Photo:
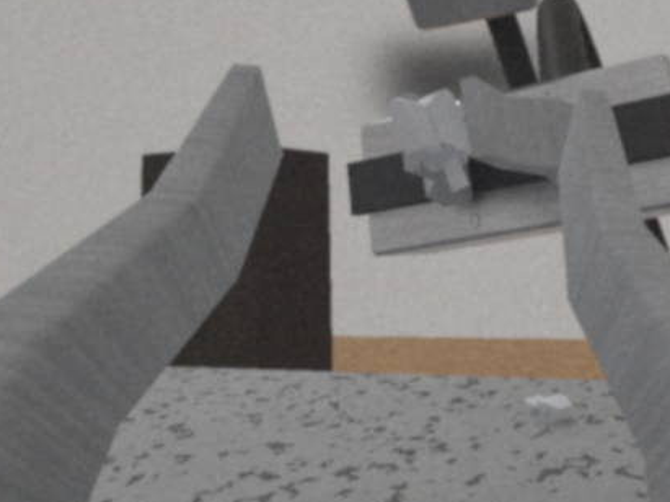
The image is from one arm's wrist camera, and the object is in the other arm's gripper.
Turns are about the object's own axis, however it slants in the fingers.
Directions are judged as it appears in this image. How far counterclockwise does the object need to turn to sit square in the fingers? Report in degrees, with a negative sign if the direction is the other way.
-12.9
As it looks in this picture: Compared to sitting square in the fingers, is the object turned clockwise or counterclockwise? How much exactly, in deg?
counterclockwise, 12.9°
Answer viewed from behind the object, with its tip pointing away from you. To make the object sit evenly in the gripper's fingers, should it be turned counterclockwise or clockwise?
counterclockwise
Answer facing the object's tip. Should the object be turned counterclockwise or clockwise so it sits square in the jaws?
clockwise
